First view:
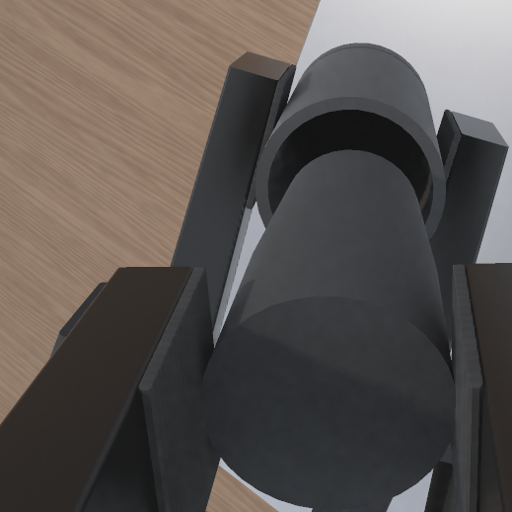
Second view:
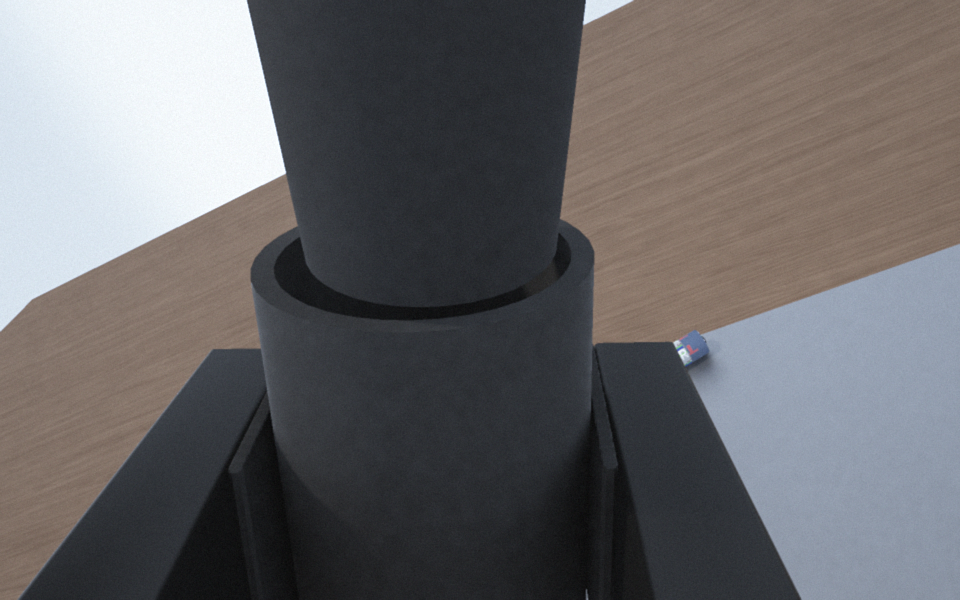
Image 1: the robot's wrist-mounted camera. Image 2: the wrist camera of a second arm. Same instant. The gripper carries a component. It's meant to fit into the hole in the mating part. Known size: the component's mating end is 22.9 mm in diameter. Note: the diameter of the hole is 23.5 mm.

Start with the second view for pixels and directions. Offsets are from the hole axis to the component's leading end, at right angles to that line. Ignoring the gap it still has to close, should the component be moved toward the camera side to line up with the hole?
No
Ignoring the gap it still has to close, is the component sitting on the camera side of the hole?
Yes
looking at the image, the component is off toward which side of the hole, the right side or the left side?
the right side
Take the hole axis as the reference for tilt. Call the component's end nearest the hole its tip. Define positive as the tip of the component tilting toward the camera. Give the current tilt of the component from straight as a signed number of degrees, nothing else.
-5
